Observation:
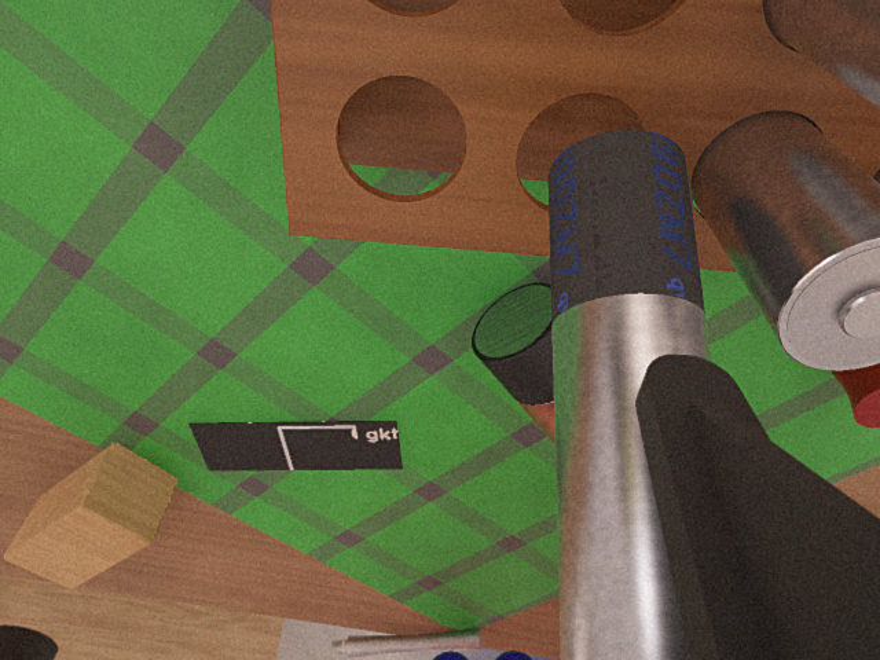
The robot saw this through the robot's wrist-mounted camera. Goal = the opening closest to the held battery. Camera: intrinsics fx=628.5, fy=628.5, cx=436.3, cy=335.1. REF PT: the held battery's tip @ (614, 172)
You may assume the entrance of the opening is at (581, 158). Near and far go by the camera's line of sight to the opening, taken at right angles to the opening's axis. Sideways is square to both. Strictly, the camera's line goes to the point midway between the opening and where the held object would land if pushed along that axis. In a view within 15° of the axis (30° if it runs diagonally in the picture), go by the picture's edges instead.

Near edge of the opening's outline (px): (557, 100)
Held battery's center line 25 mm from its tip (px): (625, 316)
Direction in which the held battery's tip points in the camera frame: [0.04, -0.93, 0.38]
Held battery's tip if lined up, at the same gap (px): (587, 176)
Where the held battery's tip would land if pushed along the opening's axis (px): (607, 154)
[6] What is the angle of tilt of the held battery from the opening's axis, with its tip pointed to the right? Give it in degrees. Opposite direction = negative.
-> 14
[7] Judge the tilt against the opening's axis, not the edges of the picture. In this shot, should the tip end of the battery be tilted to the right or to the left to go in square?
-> It should be tilted to the left.
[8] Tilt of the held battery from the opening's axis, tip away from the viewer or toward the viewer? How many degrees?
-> 25° toward
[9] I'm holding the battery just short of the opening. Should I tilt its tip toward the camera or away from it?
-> Away from the camera.
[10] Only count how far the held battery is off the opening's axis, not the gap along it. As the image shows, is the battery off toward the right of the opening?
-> Yes
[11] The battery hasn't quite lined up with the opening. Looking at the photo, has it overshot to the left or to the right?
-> It has overshot to the right.
